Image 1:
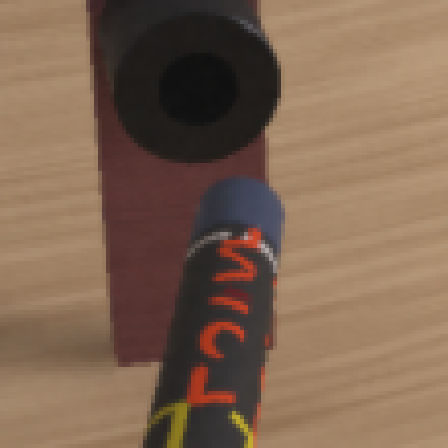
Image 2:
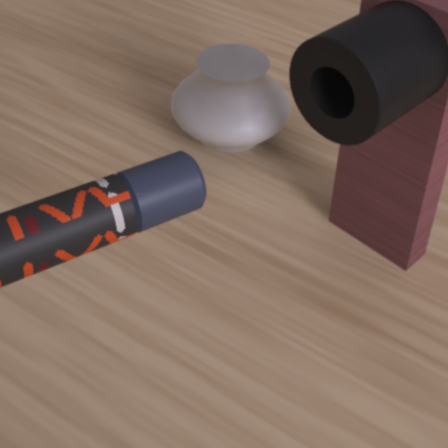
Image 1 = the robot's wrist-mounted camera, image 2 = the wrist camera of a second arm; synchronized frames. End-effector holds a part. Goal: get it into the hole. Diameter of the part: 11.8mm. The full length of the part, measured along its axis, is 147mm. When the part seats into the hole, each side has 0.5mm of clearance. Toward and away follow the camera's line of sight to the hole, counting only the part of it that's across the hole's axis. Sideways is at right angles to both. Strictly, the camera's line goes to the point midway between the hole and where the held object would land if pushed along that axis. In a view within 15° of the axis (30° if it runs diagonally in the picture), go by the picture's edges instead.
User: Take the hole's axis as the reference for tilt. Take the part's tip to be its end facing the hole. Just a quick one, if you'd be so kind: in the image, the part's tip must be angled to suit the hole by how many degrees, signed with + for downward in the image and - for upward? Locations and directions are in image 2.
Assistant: -10°
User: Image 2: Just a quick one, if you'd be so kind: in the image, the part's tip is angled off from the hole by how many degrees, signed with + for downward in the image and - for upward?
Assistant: +10°
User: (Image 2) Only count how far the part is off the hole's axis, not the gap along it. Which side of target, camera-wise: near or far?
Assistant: Far.
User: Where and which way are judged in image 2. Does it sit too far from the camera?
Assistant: Yes.
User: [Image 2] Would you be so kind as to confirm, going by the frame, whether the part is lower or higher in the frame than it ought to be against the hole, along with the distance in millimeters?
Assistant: Lower, 0.7 mm
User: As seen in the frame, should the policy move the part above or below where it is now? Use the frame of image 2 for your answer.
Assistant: Above
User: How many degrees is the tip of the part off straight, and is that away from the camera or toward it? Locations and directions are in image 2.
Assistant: 10°, toward the camera
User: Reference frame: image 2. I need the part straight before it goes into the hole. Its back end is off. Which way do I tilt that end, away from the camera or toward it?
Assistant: Toward the camera.
